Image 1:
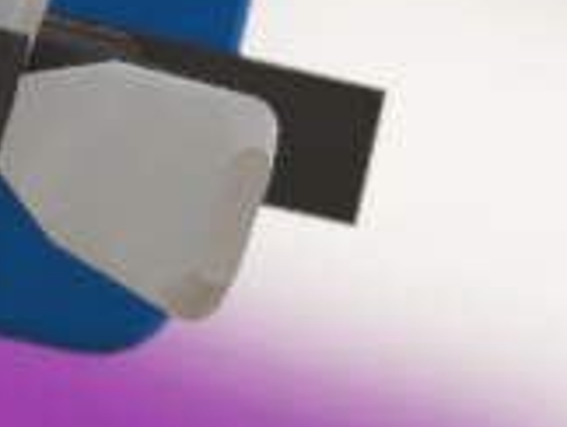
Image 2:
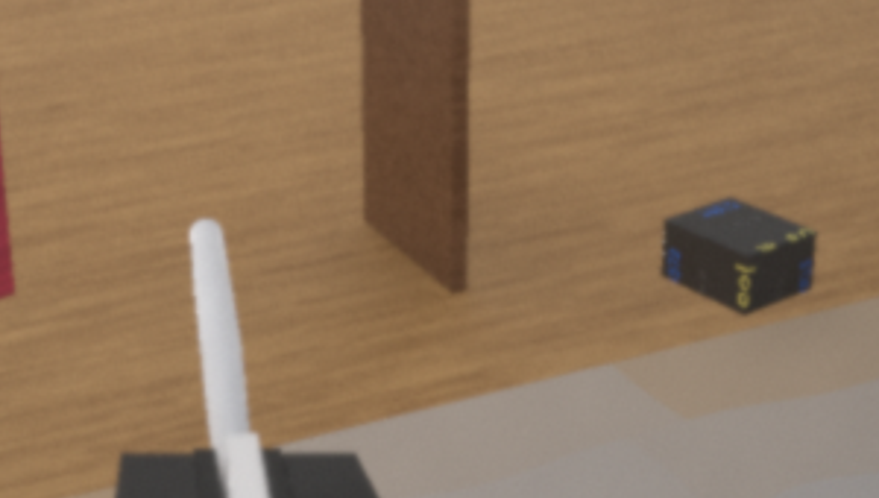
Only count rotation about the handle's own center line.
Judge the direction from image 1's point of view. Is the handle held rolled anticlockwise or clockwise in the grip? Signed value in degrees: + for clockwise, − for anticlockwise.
5
